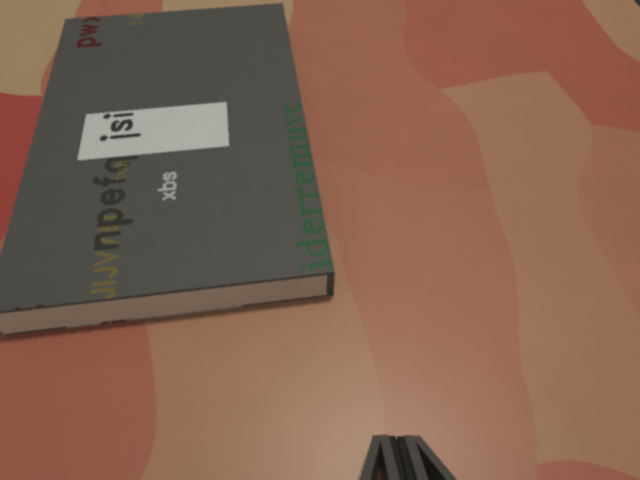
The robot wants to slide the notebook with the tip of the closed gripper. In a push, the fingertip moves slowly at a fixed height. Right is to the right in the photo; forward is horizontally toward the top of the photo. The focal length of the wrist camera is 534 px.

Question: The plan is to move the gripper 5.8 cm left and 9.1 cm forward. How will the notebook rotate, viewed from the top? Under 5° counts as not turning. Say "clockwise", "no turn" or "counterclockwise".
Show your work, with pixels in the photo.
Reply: The push goes from (395, 447) to (192, 158).
In the photo, it goes mostly up.
The center of mass is at (175, 132).
The push's line passes through the center of mass.
Pushing up, through the center of mass, slides it with almost no turn.
Answer: no turn

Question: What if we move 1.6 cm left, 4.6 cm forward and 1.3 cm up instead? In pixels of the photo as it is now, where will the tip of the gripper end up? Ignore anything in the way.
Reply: (323, 243)

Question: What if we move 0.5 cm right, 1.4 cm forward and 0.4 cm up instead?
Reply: (415, 378)

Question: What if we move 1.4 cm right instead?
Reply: (461, 447)
